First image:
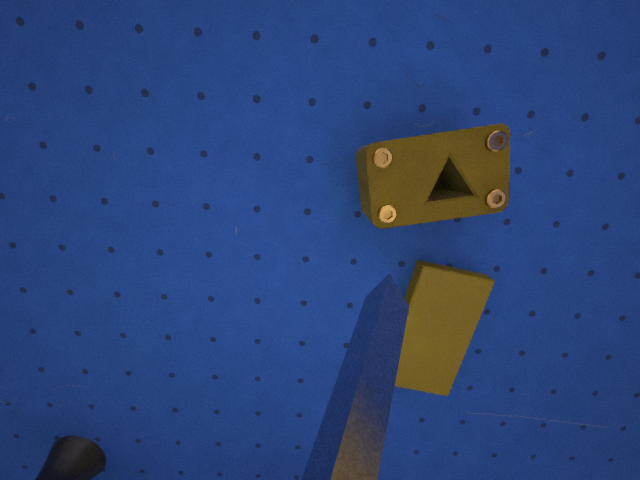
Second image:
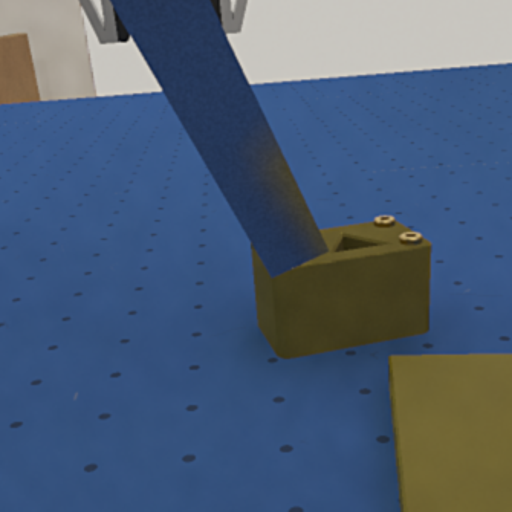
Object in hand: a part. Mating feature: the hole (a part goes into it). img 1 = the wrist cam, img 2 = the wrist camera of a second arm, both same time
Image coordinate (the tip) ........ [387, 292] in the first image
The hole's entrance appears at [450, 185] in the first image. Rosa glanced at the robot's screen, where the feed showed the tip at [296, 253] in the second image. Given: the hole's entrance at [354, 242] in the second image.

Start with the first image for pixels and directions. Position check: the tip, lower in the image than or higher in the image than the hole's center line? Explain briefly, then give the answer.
Tip at [387, 292], hole at [450, 185]
Gap along the axis ≈ 10.9 mm
Pushed straight in, it lands at [381, 279]
Its miss has a component of 95.1 px down in the image
Scale that way ≈ 2.64 px/mm
Offset = 95.1 / 2.64 = 36.0 mm
=> lower
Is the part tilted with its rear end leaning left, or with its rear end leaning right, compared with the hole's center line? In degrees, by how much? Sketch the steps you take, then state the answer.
Tip at [387, 292]
50 mm back along its center line: [344, 450]
If it were straight, that would be at [451, 412]
The difference has a component of 91.8 px left
At about 5.02 px/mm, that's 91.8 / 5.02 = 18.3 mm
Its rear end leans asin(18.3 / 50) = 21° that way, so its tip points right
=> 21 degrees left
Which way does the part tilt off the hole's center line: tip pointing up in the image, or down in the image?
up
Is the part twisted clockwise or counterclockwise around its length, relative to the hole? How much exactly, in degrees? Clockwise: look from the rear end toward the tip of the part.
8 degrees clockwise
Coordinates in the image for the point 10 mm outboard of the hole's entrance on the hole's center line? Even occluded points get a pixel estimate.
[464, 187]
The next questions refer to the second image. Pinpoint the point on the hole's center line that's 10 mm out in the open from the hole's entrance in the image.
[353, 210]
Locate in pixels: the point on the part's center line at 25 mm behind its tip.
[255, 176]
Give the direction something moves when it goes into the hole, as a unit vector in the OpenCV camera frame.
[0.07, 0.89, 0.44]
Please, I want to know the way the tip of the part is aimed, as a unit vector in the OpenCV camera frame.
[0.38, 0.59, 0.71]
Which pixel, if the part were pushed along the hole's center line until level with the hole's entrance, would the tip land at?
[298, 294]
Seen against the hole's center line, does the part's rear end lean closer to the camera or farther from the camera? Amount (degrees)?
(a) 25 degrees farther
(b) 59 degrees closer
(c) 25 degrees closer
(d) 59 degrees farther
c
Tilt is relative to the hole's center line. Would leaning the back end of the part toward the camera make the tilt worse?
Yes
